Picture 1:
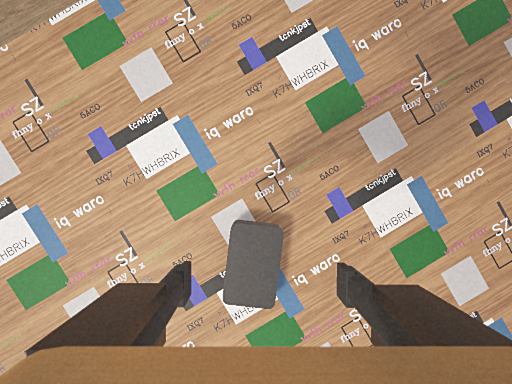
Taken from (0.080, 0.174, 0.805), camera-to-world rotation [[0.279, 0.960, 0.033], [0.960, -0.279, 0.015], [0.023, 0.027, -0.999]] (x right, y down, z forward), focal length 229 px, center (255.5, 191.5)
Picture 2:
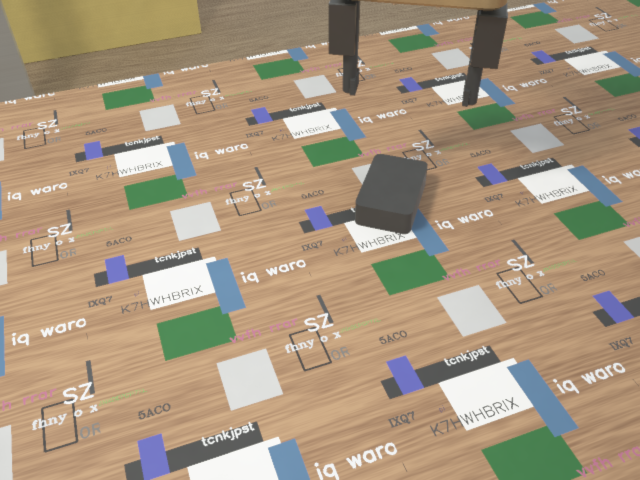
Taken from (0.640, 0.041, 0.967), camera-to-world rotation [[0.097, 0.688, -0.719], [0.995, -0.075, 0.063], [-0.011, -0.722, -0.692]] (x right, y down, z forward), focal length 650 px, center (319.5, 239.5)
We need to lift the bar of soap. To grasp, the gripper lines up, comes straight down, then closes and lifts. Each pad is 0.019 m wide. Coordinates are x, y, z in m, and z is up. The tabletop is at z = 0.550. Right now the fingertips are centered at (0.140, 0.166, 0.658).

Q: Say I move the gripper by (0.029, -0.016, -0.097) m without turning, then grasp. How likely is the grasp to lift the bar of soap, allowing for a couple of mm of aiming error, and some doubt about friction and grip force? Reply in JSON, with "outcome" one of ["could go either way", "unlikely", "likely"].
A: {"outcome": "likely"}

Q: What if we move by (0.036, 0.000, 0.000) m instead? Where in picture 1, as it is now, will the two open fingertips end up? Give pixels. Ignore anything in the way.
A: (207, 330) and (350, 330)

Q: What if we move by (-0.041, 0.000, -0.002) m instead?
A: (174, 215) and (318, 217)

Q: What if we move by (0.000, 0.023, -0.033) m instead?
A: (230, 252) and (347, 253)
